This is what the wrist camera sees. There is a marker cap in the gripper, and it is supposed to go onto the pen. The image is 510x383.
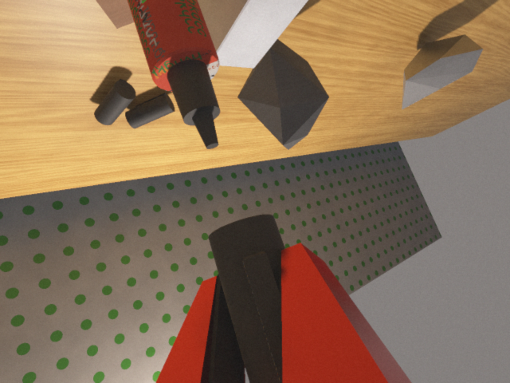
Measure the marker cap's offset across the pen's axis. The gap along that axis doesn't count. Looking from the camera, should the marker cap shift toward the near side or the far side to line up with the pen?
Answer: Far side
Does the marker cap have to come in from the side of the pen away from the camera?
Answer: No
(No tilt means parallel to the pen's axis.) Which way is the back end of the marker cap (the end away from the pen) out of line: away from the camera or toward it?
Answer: Toward it
